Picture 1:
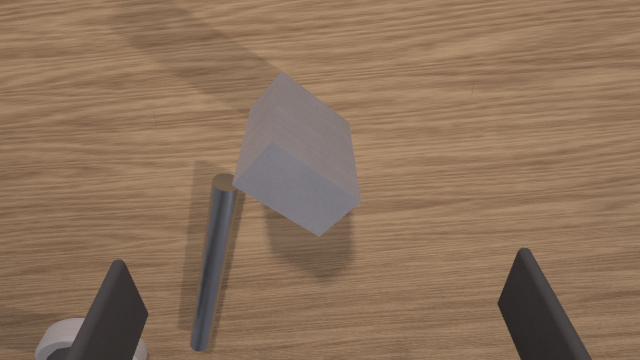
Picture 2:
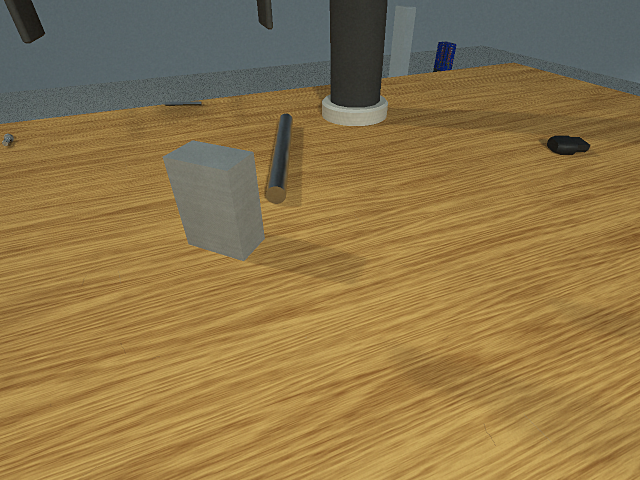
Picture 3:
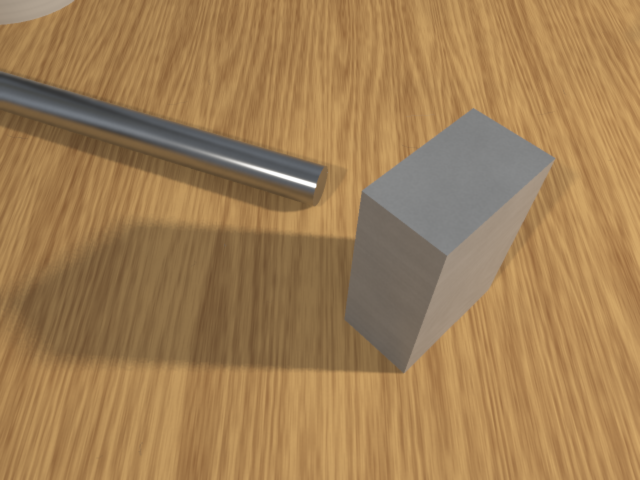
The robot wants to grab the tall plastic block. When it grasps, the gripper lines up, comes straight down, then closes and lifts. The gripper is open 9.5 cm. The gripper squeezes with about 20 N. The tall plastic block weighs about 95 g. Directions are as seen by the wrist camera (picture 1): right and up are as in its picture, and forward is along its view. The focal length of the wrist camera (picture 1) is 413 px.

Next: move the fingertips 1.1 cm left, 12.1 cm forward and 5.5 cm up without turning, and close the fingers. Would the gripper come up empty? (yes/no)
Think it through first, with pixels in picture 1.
Open fingertips: (214, 131) and (386, 126)
Their height above the table: 1.6 cm
Way in: clear.
The fingers overlap it by 5.6 cm from their tips.
Width at the pads: 5.6 cm
Once gripped, the pads press on it head-on.
Weight: about 95 g
Center of mass: (299, 149), 0.1 cm horizontally from the middle of where it's gripped
The pads can hold that.
Answer: no
